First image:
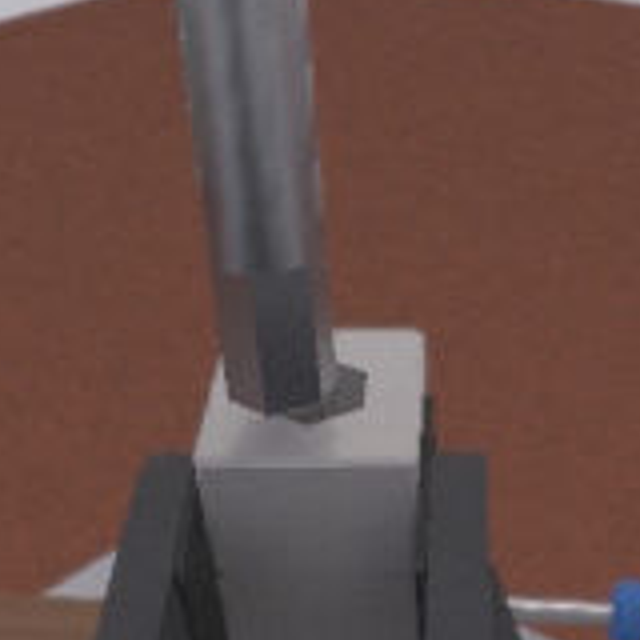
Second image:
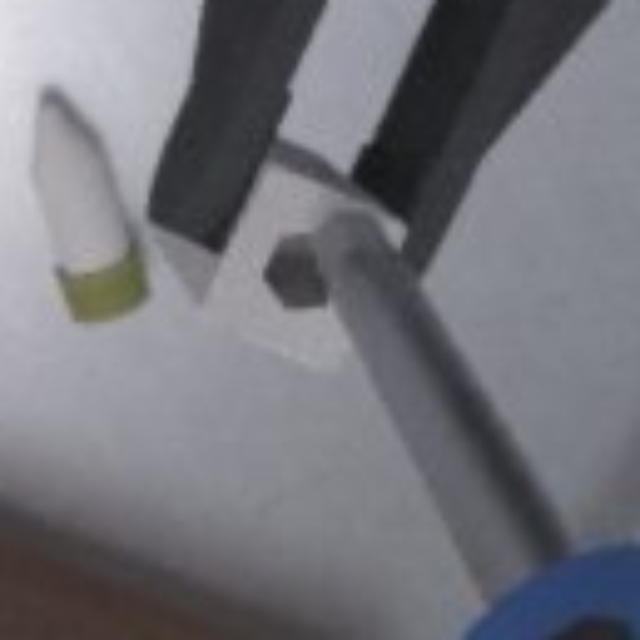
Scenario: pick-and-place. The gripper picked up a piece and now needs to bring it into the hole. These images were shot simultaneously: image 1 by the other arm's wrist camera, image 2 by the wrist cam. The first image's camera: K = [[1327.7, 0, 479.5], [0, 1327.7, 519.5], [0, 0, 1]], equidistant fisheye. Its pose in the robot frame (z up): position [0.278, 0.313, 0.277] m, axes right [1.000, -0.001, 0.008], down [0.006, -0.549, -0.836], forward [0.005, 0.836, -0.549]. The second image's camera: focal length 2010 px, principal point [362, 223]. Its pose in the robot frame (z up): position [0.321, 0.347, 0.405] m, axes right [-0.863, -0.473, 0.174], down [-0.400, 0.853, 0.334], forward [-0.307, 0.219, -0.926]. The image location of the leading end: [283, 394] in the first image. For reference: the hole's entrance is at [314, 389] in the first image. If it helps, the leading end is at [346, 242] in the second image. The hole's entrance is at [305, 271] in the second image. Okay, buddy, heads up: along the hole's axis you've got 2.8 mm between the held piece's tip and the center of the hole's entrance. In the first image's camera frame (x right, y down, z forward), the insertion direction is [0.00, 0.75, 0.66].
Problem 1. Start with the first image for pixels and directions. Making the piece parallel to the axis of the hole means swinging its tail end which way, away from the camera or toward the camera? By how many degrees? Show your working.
If it were straight, the piece would be seen about 55° from end-on
It's seen about 63° from end-on
Its tail end leans 63 - 55 = 8° away from the camera, so its leading end points toward the camera
So: Toward, 8 deg
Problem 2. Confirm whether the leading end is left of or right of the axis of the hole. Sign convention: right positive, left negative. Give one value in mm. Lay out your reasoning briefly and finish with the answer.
Leading end at [283, 394], hole at [314, 389]
Gap along the axis ≈ 2.8 mm
Pushed straight in, it lands at [287, 428]
Its miss has a component of 30.1 px left
Scale that way ≈ 14.8 px/mm
Offset = 30.1 / 14.8 = 2.0 mm
So: -2.0
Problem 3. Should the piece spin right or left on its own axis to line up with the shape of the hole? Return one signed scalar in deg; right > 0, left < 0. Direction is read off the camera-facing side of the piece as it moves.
+10
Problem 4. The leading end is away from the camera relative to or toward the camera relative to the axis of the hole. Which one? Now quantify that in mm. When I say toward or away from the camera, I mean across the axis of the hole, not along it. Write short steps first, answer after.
The first image: leading end at [283, 394], hole at [314, 389]
The second image: leading end at [346, 242], hole at [305, 271]
Let g be the gap along the axis, d the offset away from the first image's camera, and s the offset to the right in the first image
s ≈ -2.0 mm
In the first image it looks -0.1 mm out along the axis: 0.82 g + 0.58 d + 0.01 s = -0.1
In the second image it looks 4.5 mm across the axis (right is positive): -0.85 d - 0.52 s = 4.5
Solving: g = 2.8 mm, d = -4.1 mm
So: Toward, 4.1 mm
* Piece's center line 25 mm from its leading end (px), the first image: [242, 13]
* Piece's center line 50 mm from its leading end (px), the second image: [496, 506]
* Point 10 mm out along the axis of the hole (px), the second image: [330, 298]
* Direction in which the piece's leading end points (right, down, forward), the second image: [-0.21, -0.35, 0.91]
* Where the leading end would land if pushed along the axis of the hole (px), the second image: [339, 235]
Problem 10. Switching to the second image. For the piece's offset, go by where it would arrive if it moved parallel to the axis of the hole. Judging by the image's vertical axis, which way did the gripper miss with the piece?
Up
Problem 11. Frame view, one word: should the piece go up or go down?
down
